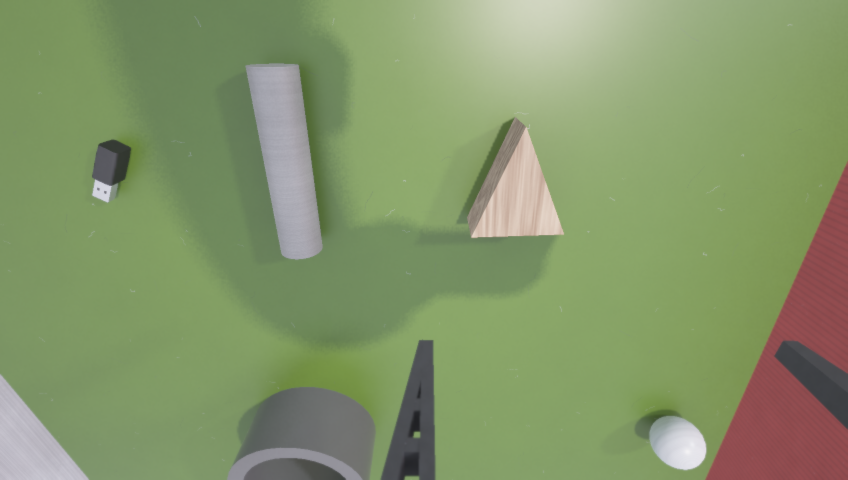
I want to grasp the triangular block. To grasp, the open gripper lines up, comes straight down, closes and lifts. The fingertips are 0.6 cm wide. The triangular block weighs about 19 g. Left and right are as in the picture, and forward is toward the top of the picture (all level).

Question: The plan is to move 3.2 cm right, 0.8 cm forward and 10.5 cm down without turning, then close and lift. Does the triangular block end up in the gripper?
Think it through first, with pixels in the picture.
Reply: Open fingertips: (492, 191) and (683, 190)
Their height above the table: 1.3 cm
Way in: a finger hits the triangular block at (495, 204).
Answer: No

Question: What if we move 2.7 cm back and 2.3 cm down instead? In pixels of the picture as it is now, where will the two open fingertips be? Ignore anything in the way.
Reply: (431, 357) and (696, 358)

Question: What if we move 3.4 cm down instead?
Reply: (432, 281) and (703, 281)

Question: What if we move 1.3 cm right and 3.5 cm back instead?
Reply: (471, 427) and (771, 429)

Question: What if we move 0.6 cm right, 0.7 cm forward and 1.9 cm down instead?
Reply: (451, 288) and (759, 288)
